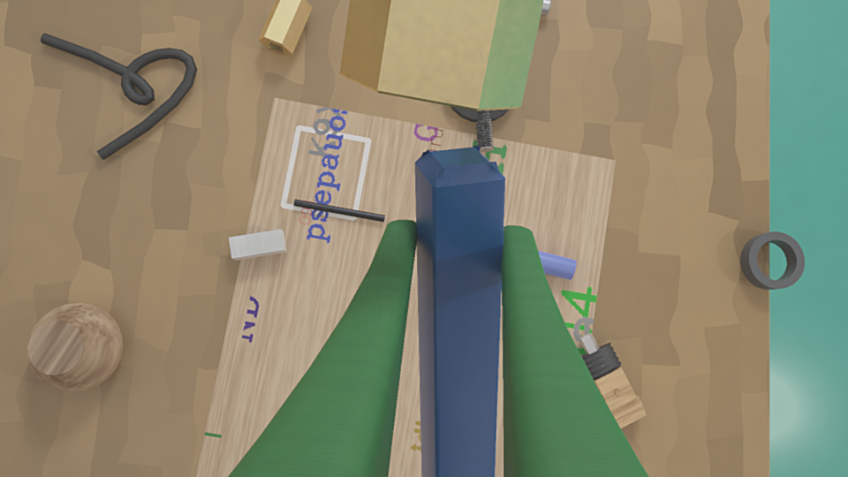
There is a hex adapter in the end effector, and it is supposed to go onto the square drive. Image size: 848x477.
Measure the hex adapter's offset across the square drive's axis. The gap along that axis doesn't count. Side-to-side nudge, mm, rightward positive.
3.5 mm

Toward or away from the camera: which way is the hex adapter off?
Toward the camera

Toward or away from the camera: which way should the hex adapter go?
Away from the camera

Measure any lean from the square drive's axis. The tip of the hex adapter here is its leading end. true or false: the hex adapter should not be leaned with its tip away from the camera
false

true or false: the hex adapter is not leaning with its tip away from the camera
true

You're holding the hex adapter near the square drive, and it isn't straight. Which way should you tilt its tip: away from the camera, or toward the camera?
away

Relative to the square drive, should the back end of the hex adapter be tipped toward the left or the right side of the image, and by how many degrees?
Toward the left side, 11 degrees
